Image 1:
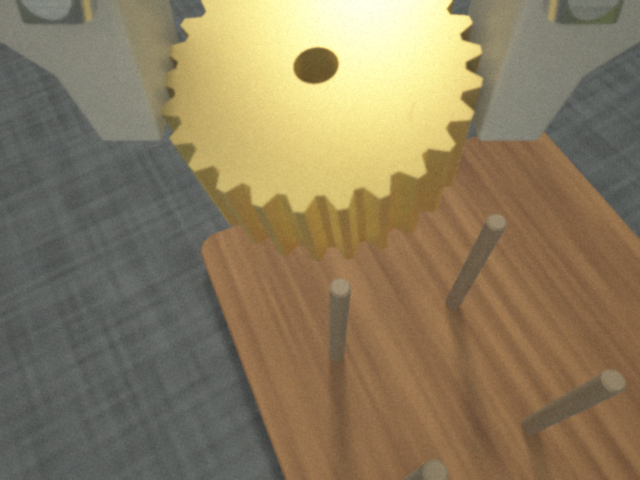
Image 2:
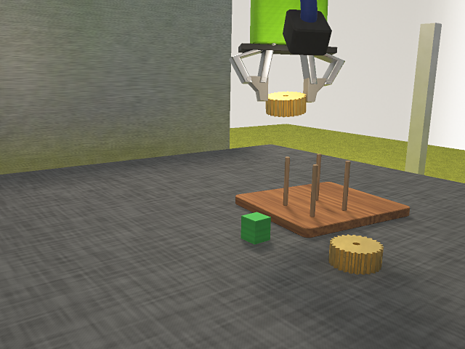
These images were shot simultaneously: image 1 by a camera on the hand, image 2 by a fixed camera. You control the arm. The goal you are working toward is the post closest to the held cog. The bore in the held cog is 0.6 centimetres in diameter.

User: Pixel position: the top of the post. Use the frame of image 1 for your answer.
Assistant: [340, 286]
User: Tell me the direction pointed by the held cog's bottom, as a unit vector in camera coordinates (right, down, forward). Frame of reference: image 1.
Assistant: [0.10, 0.37, 0.93]
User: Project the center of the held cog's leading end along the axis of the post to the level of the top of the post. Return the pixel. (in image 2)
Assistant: [283, 156]
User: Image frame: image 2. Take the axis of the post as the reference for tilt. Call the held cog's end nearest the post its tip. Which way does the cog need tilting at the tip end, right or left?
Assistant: Left
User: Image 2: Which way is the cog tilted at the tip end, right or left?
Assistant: Right
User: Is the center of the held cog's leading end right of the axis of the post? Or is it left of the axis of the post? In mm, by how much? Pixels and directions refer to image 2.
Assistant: 3.9 mm left
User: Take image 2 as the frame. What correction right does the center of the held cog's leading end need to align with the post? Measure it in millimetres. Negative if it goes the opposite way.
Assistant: 3.9
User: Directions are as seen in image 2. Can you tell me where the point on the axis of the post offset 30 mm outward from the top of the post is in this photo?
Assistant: [289, 128]
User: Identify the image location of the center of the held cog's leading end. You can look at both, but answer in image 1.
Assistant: [327, 138]
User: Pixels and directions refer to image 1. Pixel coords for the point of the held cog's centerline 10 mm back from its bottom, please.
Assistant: [321, 98]
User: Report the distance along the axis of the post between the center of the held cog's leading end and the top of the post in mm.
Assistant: 46.1 mm
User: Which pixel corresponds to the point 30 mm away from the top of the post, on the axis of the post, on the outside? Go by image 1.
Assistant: [344, 217]
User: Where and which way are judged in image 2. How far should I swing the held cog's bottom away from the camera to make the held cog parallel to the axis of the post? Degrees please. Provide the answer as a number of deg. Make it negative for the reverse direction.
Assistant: -10
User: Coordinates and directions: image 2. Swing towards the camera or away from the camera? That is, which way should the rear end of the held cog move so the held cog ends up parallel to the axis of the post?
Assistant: Away
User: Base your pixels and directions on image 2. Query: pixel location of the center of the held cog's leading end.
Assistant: [285, 112]
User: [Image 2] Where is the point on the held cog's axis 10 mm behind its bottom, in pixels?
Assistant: [285, 102]
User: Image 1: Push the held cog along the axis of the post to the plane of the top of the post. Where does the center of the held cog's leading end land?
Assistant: [327, 269]
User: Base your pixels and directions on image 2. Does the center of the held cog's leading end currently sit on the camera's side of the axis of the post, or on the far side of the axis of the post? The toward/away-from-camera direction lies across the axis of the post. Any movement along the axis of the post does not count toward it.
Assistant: Far side
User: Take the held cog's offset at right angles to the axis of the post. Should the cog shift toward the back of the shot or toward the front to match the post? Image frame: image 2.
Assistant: Toward the front
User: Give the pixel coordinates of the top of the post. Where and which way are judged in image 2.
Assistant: [287, 157]
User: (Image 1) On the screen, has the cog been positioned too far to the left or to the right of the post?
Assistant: It has been positioned too far to the left.
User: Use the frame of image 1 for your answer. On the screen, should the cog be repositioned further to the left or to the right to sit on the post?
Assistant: It should be repositioned further to the right.
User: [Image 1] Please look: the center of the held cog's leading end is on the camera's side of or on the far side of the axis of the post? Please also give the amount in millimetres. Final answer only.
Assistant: 4.3 mm to the far side
